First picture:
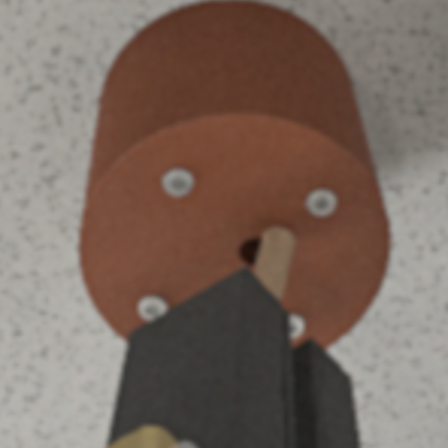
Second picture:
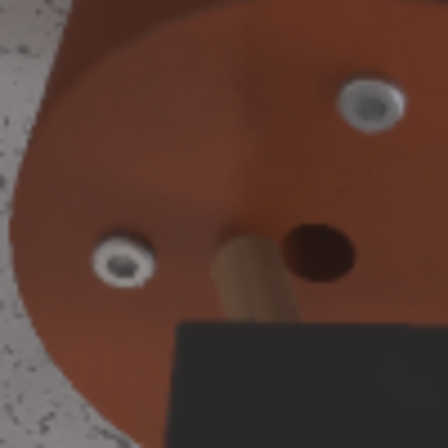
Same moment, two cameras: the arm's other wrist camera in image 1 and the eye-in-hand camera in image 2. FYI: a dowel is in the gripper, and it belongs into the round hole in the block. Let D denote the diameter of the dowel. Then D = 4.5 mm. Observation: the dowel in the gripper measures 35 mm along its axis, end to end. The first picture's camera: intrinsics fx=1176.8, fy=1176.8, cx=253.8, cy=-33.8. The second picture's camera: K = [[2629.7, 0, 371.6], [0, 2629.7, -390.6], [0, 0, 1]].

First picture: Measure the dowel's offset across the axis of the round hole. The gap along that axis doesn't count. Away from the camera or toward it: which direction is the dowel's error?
Toward the camera.
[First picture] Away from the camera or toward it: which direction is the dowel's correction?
Away from the camera.
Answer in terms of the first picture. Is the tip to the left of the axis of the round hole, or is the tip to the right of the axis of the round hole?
Right
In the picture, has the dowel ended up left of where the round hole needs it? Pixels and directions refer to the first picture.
No
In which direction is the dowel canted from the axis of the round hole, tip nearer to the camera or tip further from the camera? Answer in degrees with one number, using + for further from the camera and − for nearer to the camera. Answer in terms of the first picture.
-12.7
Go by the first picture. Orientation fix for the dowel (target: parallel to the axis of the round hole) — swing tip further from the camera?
Yes
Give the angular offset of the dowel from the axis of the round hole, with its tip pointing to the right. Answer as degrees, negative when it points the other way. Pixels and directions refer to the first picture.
16.1
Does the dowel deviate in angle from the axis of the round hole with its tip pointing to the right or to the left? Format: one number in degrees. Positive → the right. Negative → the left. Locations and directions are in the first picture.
16.1
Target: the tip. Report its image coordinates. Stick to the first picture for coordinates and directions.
(279, 237)
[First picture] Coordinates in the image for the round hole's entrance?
(255, 251)
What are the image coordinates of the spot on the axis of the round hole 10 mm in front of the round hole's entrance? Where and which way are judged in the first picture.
(258, 295)
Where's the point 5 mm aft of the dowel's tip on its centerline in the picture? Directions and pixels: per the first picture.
(273, 264)
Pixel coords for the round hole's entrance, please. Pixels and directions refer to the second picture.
(317, 253)
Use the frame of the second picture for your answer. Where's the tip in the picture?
(245, 260)
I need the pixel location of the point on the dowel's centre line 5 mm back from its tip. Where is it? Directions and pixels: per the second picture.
(262, 312)
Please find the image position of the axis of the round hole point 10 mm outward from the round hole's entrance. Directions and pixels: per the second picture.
(299, 366)
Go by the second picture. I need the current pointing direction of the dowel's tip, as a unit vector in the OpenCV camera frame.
[-0.26, -0.44, 0.86]
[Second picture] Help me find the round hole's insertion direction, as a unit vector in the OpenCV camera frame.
[0.10, -0.48, 0.87]
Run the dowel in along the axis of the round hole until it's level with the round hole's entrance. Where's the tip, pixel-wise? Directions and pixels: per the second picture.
(247, 251)
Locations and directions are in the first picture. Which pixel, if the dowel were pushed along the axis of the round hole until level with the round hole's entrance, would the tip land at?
(279, 233)
